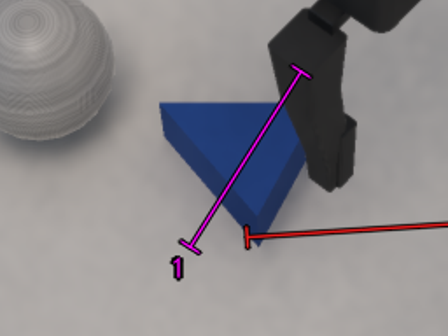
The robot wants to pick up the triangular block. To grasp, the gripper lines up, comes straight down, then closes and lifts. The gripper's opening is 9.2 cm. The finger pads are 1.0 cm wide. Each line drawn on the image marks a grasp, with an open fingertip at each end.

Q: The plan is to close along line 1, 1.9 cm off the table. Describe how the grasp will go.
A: It's held firmly, and lifts cleanly.
